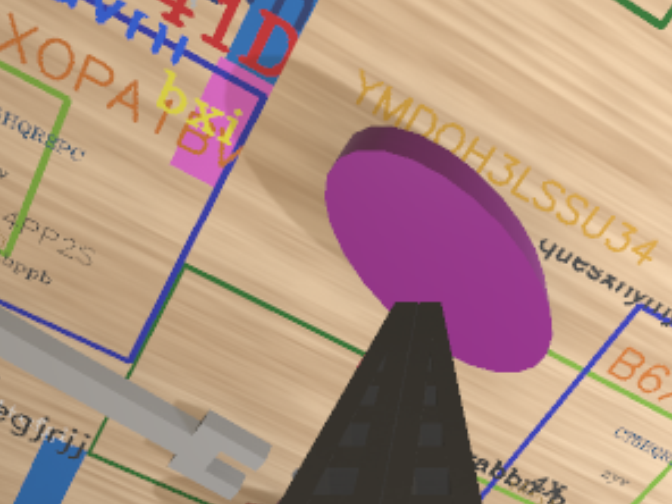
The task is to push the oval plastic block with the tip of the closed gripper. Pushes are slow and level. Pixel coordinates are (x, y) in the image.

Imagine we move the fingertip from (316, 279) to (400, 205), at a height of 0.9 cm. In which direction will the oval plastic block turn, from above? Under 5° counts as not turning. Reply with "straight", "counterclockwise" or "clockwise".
clockwise
